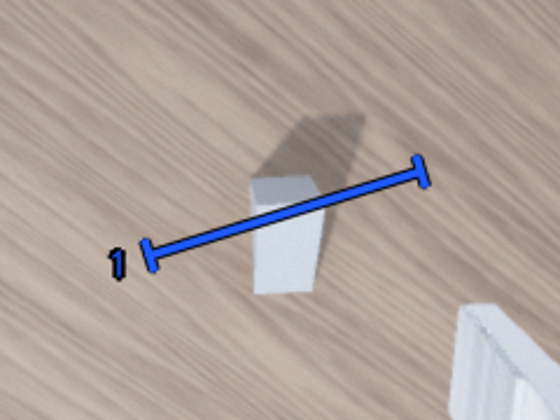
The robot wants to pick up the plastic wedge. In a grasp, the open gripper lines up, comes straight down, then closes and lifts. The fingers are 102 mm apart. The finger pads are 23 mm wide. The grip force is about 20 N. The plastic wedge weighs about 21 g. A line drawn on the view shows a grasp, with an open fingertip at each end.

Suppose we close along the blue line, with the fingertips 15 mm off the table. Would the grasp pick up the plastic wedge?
Yes.
